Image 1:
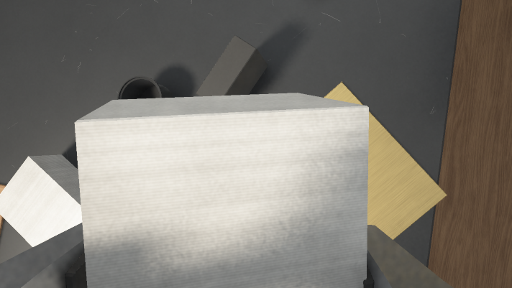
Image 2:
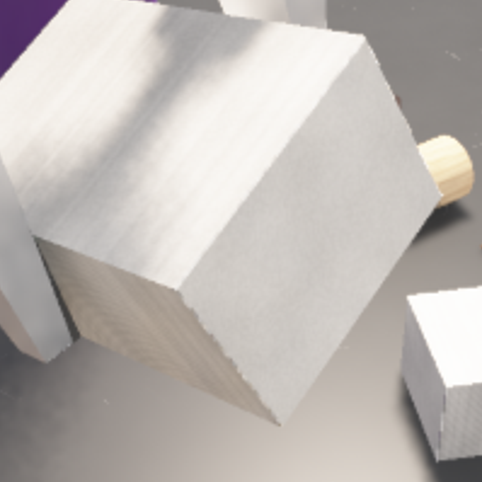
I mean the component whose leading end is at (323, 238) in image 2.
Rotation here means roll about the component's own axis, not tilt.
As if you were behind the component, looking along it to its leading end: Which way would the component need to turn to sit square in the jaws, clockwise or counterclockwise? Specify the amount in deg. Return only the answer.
15.9° counterclockwise
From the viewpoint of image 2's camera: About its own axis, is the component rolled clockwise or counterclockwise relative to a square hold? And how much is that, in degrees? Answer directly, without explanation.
15.9° counterclockwise
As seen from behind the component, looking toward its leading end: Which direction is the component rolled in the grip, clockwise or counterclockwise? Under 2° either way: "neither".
clockwise
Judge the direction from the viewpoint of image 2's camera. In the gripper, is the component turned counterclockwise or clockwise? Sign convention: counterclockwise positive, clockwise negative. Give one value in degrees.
+15.9
